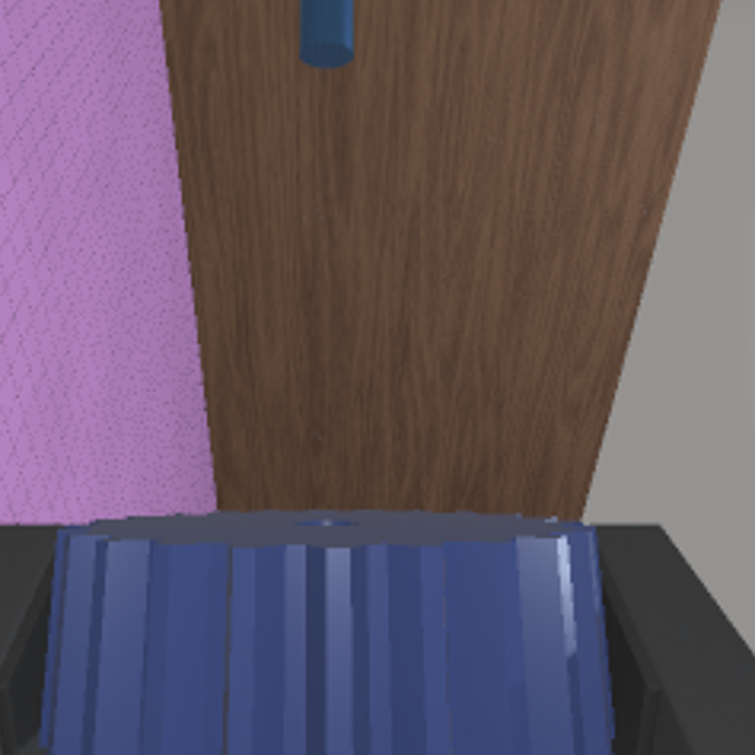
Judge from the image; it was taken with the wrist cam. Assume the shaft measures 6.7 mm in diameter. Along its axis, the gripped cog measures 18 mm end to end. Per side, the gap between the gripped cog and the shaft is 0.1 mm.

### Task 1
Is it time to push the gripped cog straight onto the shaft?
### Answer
Yes. It's lined up and straight, so push it straight on.
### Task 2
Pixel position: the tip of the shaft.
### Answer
(326, 55)
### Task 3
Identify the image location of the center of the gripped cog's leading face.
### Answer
(326, 523)
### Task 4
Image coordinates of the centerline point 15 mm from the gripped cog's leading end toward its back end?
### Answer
(327, 685)
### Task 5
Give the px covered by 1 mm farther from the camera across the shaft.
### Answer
3.9
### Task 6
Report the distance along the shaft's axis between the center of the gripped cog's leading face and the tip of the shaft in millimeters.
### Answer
54 mm
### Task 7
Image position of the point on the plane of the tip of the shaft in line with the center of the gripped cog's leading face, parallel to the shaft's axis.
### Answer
(326, 55)
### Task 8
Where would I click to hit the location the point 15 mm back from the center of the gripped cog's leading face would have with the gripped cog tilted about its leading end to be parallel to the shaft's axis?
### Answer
(326, 685)
